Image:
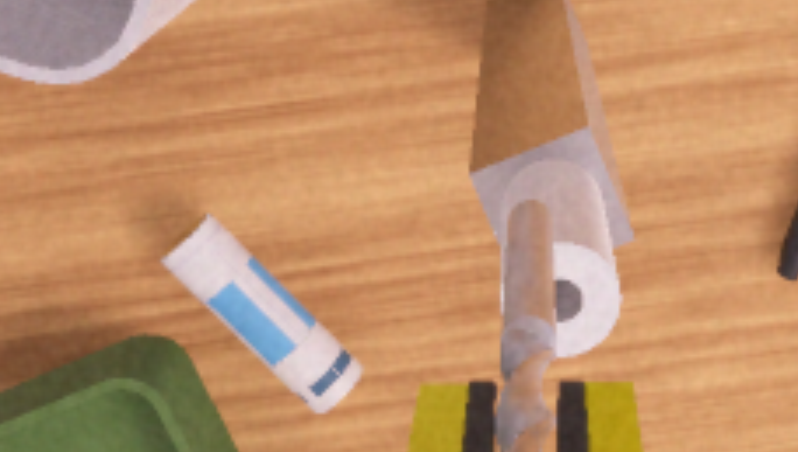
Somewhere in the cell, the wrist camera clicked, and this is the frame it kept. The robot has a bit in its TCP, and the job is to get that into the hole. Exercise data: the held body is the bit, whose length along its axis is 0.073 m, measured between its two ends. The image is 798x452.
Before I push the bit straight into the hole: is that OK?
No. Move the bit 2.8 mm to the right and 11.0 mm further from the camera. Then guide it straight in.
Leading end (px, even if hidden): (530, 219)
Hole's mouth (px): (560, 300)
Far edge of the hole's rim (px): (561, 321)
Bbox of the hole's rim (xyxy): [537, 278, 583, 322]
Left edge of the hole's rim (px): (537, 302)
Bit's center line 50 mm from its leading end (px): (526, 439)
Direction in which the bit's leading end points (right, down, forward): [-0.08, -0.17, 0.98]
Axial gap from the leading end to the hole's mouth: 3.5 mm
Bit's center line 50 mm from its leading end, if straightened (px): (538, 439)
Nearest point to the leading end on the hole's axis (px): (561, 312)
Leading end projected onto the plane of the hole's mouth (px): (530, 209)
